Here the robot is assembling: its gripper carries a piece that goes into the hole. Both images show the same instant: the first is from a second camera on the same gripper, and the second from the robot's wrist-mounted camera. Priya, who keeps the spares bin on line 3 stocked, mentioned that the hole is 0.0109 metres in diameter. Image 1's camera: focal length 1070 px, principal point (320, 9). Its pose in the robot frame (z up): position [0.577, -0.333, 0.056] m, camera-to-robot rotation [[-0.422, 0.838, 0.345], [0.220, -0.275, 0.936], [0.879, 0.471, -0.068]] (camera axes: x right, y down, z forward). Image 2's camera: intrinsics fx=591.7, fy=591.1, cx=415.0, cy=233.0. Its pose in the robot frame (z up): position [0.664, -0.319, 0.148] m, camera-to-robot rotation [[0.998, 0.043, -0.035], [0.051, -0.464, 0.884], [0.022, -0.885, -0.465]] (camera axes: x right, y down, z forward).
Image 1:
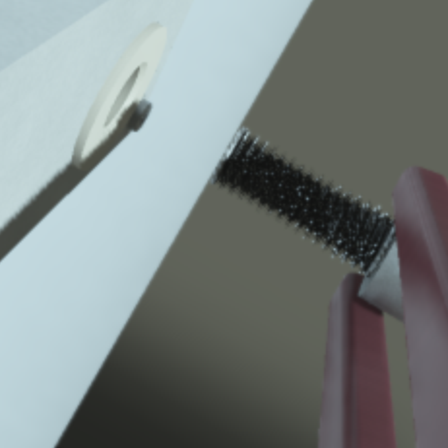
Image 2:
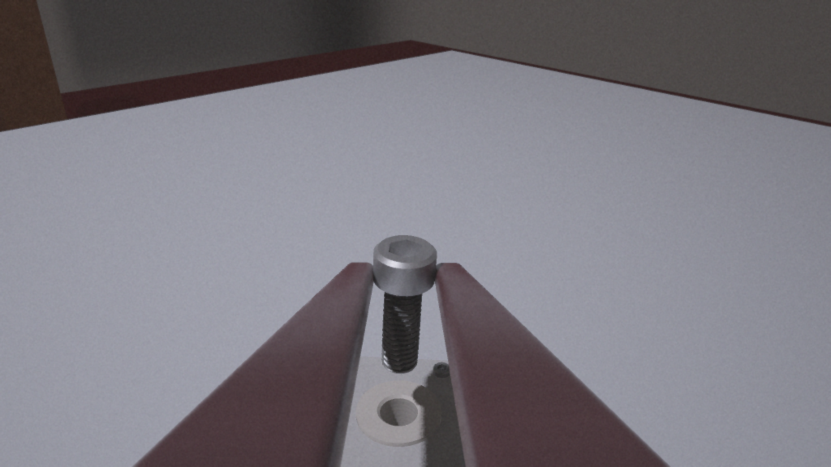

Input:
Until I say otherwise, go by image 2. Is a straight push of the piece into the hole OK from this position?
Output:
Yes. It's lined up and straight, so guide it straight in.
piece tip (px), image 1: (226, 154)
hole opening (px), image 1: (125, 98)
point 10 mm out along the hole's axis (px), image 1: (183, 130)
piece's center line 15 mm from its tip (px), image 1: (313, 206)
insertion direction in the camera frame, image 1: [-0.88, -0.47, 0.07]
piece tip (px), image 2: (399, 362)
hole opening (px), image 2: (398, 409)
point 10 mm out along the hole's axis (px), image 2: (399, 382)
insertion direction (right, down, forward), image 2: [-0.02, 0.88, 0.47]
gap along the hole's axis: 17 mm
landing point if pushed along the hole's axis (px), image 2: (398, 409)
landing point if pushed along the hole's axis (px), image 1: (125, 98)
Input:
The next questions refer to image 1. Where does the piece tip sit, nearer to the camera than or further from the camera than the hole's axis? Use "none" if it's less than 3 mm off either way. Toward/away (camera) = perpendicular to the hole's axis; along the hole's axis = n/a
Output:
none
